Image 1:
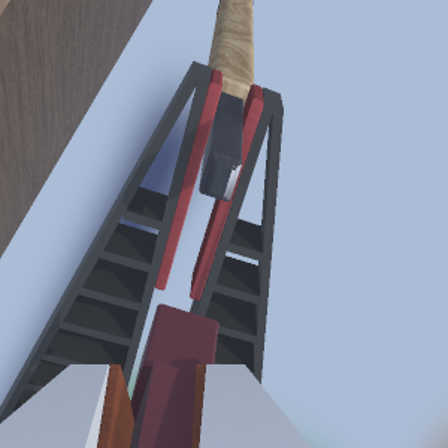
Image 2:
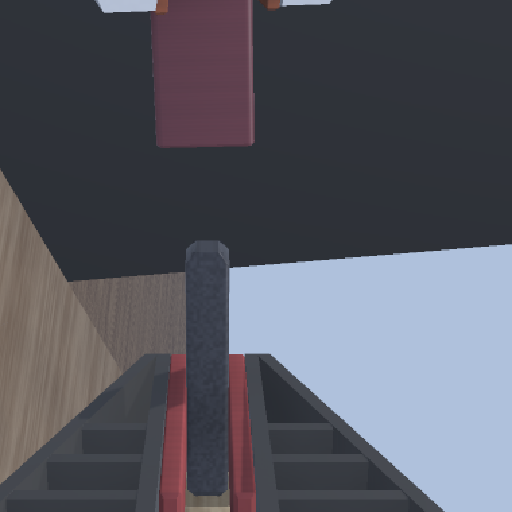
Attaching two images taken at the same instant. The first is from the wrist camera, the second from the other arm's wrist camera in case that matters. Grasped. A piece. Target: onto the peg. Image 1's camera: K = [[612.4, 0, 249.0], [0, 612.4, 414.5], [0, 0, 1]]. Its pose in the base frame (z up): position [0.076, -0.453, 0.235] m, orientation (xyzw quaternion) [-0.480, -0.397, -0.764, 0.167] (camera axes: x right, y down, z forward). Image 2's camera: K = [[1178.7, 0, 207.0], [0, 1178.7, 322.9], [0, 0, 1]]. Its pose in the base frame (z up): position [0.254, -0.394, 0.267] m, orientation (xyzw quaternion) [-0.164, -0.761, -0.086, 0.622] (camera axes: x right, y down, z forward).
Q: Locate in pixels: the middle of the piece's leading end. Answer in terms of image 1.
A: (179,339)
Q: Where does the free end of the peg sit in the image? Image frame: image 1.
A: (219,180)
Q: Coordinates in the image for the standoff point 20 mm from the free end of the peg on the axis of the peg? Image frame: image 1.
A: (214,239)
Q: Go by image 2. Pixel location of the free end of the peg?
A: (207,246)
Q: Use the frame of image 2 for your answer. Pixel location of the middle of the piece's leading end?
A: (206,133)
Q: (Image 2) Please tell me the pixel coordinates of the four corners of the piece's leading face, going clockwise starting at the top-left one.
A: (161,121), (252,119), (254,146), (156,148)
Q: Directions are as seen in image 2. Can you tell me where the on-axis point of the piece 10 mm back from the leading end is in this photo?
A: (203,36)
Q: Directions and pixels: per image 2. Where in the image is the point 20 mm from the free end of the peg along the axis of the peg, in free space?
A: (207,86)
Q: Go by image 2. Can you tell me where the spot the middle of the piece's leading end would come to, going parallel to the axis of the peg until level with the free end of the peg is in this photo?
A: (206,298)
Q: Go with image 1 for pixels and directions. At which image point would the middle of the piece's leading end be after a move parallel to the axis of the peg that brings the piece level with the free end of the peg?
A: (188,279)
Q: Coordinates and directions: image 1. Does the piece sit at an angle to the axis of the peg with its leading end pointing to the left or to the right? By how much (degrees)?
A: 2° right
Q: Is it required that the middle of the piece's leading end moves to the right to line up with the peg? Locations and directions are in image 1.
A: Yes
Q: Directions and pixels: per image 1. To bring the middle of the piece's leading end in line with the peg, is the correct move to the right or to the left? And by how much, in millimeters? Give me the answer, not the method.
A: 3 mm right
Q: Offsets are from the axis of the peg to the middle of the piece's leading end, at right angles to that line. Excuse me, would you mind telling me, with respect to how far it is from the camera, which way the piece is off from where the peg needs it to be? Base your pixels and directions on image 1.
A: Too far from the camera
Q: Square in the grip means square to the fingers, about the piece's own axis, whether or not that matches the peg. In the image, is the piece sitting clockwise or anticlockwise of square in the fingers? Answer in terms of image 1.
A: clockwise
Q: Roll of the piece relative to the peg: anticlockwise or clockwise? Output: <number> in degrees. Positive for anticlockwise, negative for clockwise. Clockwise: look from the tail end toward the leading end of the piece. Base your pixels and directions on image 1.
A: -1
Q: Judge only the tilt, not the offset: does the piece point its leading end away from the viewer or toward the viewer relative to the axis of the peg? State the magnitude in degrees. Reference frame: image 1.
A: 1° toward
